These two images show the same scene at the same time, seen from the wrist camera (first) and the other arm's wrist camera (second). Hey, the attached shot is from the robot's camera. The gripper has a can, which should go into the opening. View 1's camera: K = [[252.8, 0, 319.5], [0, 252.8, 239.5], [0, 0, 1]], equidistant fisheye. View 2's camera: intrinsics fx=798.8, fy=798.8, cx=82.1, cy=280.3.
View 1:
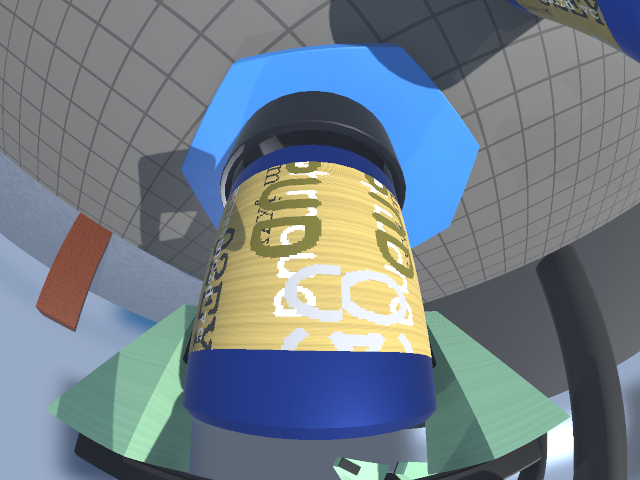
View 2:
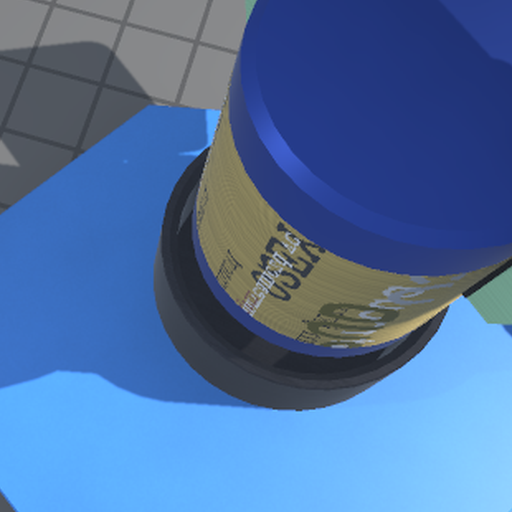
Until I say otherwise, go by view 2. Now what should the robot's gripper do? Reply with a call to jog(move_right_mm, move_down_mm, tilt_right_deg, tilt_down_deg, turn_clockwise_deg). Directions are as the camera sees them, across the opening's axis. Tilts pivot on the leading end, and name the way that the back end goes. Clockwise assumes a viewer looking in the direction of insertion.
jog(-1.2, 0.4, 0, 0, 0)
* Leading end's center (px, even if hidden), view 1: [312, 213]
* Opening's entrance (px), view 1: [312, 206]
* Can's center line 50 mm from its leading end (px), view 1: [310, 363]
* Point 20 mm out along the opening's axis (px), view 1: [311, 251]
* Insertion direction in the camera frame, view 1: [0.00, -0.80, 0.60]
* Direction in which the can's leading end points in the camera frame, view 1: [0.00, -0.80, 0.60]
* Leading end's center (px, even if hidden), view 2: [318, 235]
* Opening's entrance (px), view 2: [307, 245]
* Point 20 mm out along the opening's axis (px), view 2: [332, 209]
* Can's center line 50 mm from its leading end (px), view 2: [397, 120]
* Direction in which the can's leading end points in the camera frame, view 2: [0.01, 0.34, 0.94]
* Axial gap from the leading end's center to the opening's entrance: 4.8 mm
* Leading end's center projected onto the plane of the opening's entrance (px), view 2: [312, 243]
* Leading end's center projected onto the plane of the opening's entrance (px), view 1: [313, 203]
